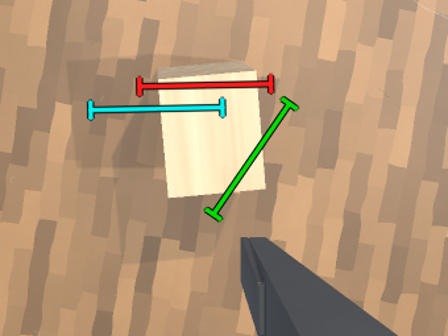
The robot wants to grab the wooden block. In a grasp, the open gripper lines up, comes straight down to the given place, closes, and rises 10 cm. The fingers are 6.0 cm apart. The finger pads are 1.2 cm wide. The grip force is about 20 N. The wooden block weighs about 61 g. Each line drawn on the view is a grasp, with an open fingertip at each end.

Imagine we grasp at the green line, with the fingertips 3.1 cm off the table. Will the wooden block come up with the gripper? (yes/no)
no
